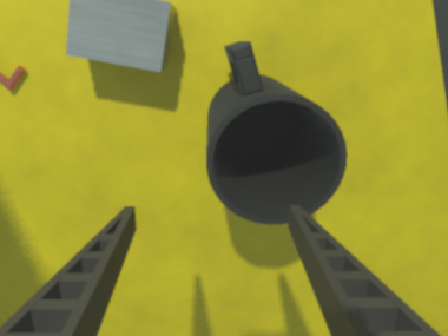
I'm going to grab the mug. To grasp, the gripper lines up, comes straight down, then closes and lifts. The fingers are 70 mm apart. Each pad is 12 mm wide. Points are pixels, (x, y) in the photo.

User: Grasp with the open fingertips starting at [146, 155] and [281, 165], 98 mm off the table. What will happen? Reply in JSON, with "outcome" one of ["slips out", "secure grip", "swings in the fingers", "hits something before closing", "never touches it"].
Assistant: {"outcome": "never touches it"}
